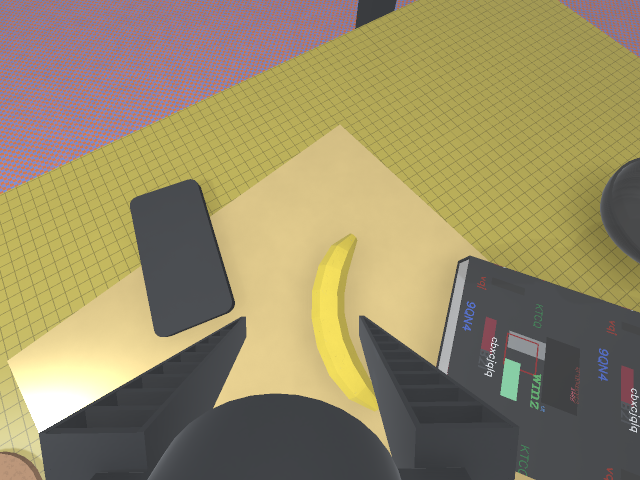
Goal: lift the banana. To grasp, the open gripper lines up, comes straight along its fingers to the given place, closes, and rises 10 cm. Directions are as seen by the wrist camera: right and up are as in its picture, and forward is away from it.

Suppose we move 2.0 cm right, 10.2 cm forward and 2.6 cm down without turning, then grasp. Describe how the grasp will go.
It's held firmly, and lifts cleanly.

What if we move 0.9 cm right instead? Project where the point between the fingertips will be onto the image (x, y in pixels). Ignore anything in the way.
(317, 325)

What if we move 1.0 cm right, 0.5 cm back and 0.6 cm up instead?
(319, 318)

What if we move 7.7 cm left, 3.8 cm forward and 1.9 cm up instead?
(203, 284)

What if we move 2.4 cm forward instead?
(305, 314)
